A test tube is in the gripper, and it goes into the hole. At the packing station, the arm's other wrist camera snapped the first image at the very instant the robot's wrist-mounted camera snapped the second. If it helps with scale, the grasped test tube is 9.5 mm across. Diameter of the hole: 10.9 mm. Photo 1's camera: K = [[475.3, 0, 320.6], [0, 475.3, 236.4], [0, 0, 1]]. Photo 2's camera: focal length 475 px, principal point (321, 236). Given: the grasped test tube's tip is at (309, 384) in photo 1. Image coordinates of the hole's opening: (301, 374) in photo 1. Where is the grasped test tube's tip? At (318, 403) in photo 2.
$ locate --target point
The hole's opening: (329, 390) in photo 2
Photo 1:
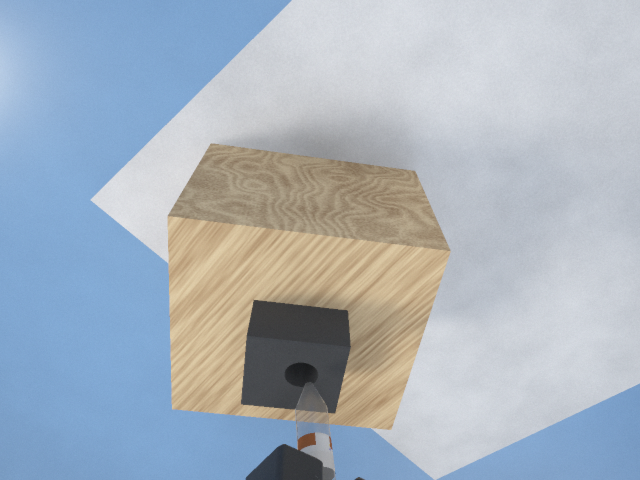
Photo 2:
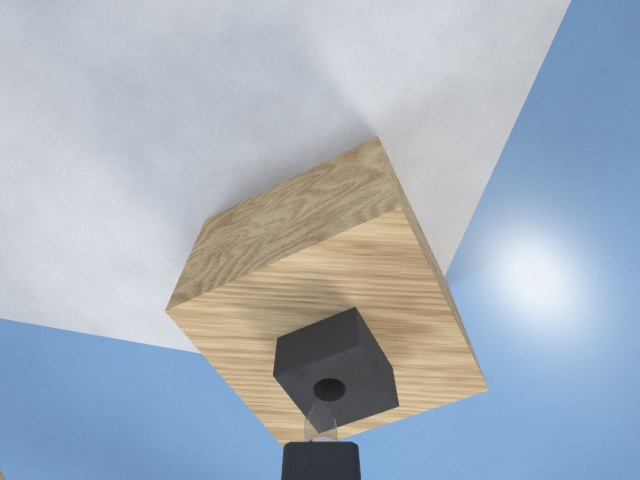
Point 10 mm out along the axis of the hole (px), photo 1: (300, 399)
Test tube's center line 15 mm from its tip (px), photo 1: (313, 429)
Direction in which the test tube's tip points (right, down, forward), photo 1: [-0.10, -0.61, 0.79]
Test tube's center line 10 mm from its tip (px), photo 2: (320, 426)
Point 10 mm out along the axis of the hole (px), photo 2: (330, 415)
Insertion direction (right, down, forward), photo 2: [0.00, -0.51, 0.86]
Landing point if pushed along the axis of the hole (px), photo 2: (319, 388)
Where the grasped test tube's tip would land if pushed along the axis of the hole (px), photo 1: (309, 369)

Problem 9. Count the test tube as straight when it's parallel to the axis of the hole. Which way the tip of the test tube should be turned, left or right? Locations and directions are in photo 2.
It should be turned to the right.

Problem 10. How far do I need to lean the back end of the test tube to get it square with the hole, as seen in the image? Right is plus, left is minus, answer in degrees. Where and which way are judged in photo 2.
-3°

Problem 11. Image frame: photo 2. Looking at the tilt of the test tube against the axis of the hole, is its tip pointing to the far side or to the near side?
Far side

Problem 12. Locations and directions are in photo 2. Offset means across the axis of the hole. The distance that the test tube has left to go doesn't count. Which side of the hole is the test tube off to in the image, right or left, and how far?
Left, 3.4 mm

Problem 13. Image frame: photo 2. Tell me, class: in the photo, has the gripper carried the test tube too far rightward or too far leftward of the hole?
It has carried it too far leftward.
